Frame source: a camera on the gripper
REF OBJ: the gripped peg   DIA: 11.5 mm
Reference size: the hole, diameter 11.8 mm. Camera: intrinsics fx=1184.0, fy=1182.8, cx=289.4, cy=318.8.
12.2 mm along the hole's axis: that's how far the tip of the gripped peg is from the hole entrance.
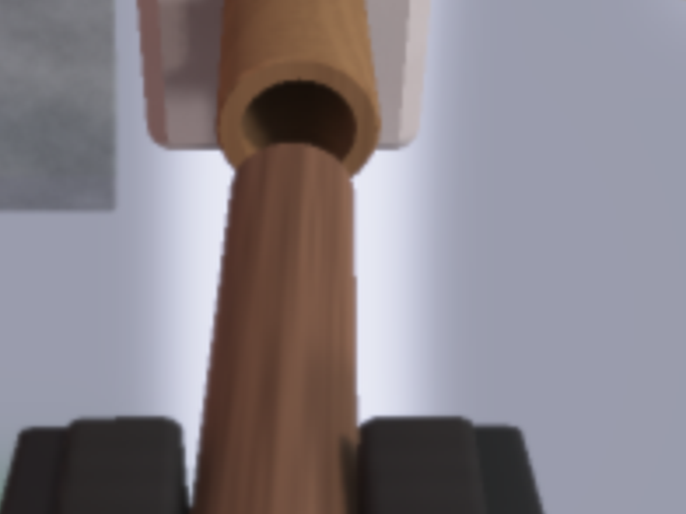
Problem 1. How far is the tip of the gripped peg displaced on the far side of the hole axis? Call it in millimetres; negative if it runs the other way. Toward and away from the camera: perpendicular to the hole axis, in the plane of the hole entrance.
-1.3
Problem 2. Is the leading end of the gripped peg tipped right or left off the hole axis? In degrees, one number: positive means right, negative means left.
3
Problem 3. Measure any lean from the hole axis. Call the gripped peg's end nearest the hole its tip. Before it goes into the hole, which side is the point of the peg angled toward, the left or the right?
It's angled toward the right.
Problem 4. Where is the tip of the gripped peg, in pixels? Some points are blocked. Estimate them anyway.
(292, 191)
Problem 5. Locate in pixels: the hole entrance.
(298, 131)
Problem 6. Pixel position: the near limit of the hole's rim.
(296, 79)
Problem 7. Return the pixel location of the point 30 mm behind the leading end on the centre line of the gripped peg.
(279, 426)
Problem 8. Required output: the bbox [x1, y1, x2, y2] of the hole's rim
[240, 79, 356, 178]
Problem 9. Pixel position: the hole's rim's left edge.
(240, 132)
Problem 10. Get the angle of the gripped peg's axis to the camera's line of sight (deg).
35°
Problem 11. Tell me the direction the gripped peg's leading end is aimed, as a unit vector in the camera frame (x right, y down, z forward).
[0.03, -0.66, 0.75]
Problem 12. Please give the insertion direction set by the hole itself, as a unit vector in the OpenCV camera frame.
[-0.01, -0.66, 0.75]
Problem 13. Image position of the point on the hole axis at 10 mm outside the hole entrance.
(300, 188)
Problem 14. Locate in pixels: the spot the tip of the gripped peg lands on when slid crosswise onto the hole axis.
(300, 202)
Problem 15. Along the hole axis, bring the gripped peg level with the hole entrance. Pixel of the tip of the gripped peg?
(290, 120)
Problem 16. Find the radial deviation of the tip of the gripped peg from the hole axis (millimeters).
1.5 mm
